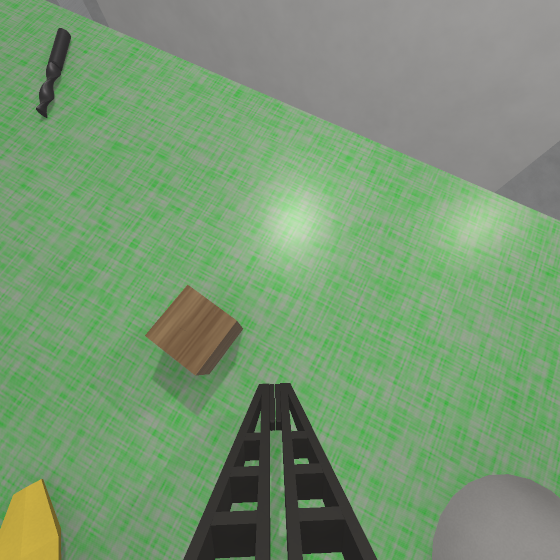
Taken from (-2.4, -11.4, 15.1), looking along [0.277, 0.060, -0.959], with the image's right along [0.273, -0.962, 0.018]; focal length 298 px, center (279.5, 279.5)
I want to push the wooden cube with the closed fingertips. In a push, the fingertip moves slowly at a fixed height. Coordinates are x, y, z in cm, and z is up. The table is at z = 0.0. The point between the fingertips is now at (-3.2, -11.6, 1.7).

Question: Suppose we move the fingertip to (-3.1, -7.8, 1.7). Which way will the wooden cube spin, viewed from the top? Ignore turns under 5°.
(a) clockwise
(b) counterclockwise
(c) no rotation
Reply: a

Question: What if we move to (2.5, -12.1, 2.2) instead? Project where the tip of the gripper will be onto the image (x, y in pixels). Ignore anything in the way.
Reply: (319, 264)

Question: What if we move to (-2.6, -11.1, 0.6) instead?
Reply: (266, 370)
